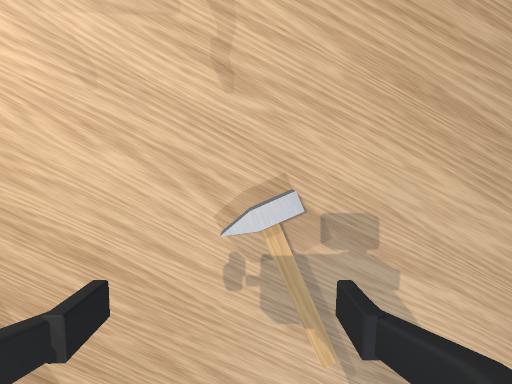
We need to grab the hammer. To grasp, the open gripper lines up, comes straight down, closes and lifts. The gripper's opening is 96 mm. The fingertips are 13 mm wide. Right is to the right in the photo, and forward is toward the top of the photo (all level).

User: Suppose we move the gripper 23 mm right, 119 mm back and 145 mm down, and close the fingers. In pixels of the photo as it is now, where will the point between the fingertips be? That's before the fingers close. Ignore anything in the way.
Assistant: (261, 332)

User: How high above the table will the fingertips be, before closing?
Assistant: 8 mm

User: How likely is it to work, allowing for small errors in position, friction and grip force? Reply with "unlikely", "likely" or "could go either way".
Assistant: unlikely

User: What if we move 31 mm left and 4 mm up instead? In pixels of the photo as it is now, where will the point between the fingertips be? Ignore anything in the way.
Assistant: (147, 303)

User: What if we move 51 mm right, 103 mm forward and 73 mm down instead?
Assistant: (307, 99)
